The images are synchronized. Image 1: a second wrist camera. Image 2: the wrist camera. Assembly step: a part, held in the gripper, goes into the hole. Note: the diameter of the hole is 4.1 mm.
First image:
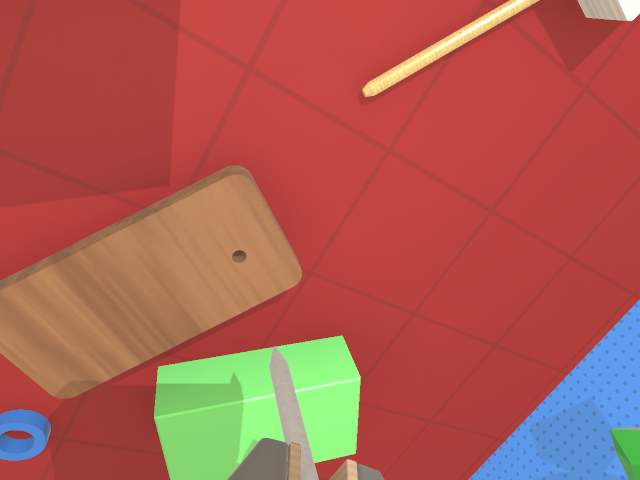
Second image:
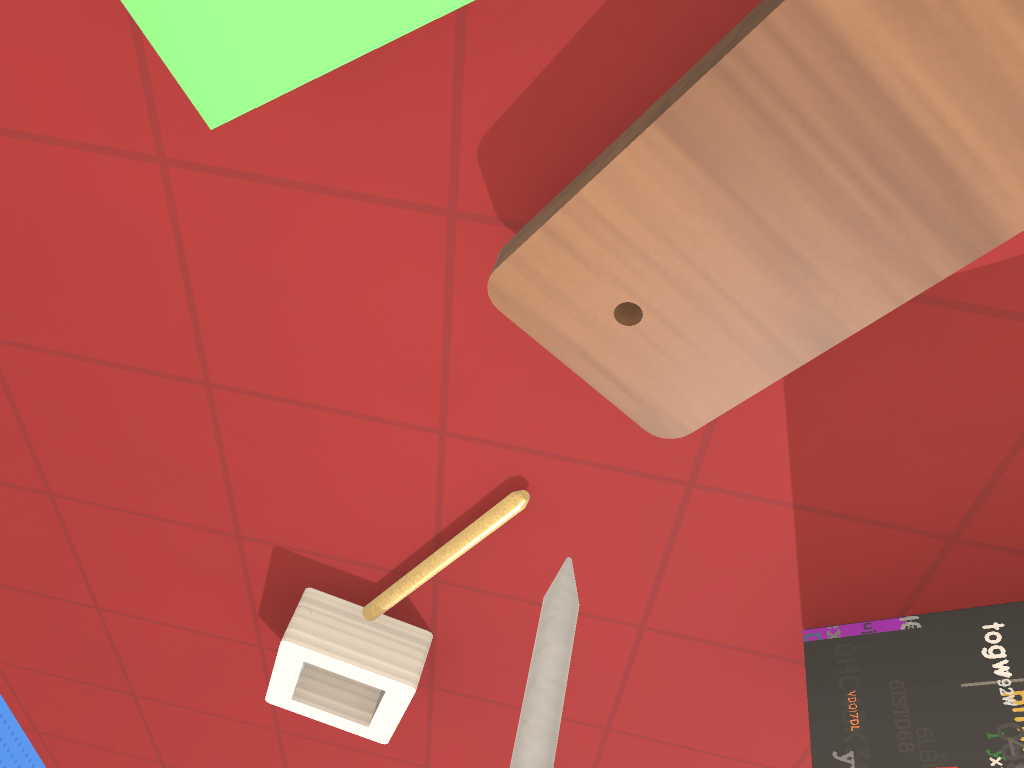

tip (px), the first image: (274, 347)
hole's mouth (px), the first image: (239, 256)
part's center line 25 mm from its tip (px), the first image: (299, 453)
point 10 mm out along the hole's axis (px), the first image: (242, 275)
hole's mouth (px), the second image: (628, 314)
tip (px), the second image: (569, 558)
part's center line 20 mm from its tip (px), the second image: (537, 735)
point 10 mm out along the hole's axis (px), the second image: (621, 357)
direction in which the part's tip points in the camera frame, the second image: [0.19, -0.64, 0.74]
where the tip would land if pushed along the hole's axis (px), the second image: (611, 332)
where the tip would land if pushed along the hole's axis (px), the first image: (251, 248)

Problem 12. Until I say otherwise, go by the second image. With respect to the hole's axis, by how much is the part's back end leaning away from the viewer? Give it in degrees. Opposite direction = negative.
1

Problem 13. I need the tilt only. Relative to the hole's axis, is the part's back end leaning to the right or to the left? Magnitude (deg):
0 degrees

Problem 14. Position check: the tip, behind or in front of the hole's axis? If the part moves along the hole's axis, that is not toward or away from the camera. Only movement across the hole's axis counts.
behind

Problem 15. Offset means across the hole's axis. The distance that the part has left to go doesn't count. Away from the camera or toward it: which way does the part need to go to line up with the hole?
toward
